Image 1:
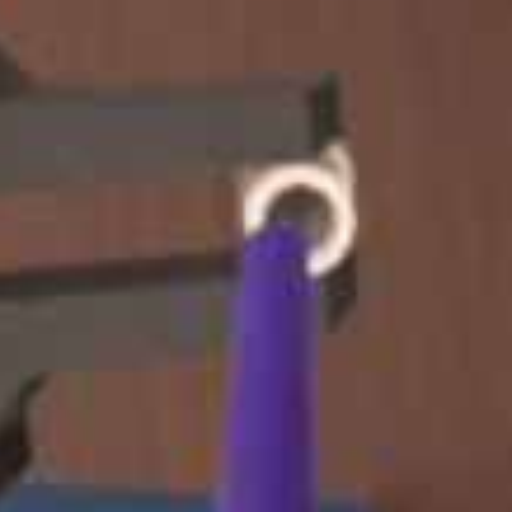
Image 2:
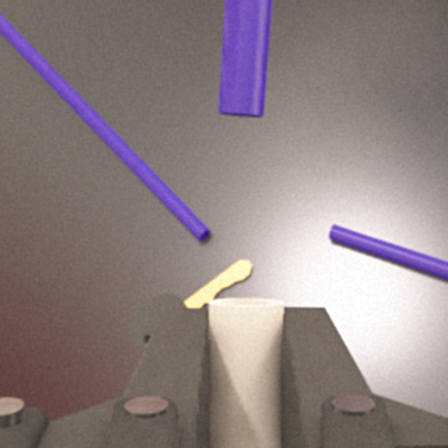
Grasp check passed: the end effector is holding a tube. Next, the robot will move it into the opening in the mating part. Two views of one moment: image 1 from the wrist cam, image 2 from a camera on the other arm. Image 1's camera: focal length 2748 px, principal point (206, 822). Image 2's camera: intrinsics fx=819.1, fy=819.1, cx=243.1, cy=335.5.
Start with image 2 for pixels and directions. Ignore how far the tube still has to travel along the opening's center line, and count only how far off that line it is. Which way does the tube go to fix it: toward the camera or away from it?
Away from the camera, 3 mm.
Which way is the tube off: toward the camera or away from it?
Toward the camera, 3 mm.
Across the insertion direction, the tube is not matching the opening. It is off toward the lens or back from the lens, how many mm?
Toward the lens, 3 mm.
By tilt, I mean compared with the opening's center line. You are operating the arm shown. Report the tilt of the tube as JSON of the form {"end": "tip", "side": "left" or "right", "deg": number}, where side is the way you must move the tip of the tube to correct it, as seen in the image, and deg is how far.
{"end": "tip", "side": "right", "deg": 4}
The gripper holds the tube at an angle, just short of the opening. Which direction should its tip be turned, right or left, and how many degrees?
Right, 4 degrees
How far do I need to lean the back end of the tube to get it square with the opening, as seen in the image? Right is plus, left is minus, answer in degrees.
-4°
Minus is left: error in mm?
-1 mm
